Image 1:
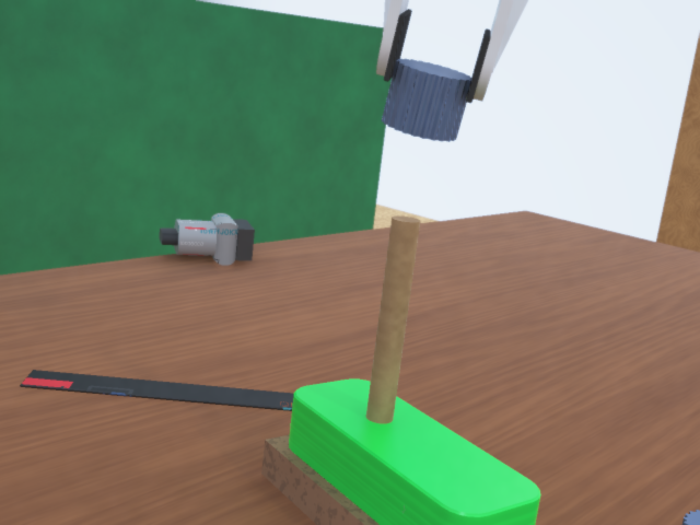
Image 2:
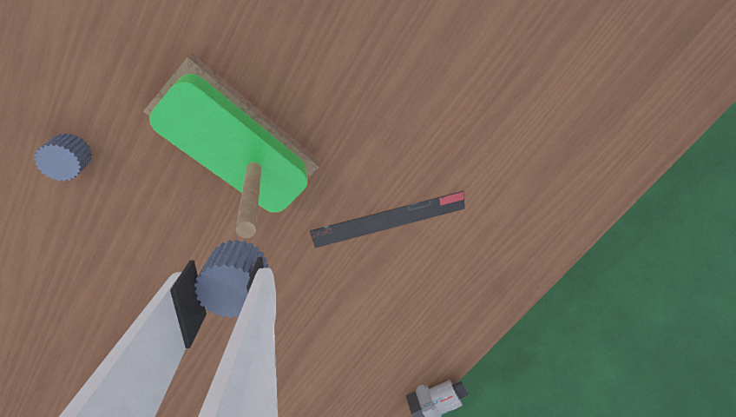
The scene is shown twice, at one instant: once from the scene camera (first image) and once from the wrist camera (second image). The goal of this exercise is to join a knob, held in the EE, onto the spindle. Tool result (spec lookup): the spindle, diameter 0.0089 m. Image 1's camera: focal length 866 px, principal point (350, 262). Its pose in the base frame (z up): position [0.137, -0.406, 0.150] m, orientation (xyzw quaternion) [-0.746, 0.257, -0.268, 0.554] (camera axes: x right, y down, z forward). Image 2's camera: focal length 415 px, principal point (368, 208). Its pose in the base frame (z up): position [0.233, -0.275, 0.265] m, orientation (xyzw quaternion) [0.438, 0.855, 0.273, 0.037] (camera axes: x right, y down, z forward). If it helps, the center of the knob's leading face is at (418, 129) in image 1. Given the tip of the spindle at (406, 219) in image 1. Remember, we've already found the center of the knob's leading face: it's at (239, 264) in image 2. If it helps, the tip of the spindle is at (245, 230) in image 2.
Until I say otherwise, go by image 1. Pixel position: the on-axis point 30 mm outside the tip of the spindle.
(419, 121)
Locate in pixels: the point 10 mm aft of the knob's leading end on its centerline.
(427, 96)
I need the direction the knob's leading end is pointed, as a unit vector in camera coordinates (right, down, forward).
[-0.23, 0.90, 0.36]
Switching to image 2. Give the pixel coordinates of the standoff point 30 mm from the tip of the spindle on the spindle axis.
(240, 271)
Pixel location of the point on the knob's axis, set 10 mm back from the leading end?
(232, 279)
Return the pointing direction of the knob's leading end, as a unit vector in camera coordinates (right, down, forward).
[-0.05, -0.41, 0.91]
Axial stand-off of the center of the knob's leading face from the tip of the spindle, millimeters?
27.7 mm
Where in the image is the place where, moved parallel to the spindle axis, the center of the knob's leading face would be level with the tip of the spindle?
(244, 227)
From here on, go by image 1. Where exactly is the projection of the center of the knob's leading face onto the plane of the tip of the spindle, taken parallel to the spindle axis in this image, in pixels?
(406, 220)
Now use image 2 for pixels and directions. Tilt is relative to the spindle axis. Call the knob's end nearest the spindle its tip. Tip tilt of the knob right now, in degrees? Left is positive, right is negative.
-9°
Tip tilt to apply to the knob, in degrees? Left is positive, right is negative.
+9°
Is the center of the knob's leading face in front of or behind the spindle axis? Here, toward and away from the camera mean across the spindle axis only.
In front
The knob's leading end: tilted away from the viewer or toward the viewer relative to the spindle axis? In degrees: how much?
Away, 4 degrees
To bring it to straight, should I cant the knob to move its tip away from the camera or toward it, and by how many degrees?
Tip toward the camera, 4°
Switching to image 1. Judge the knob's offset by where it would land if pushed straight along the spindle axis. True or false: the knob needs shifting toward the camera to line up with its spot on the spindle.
False
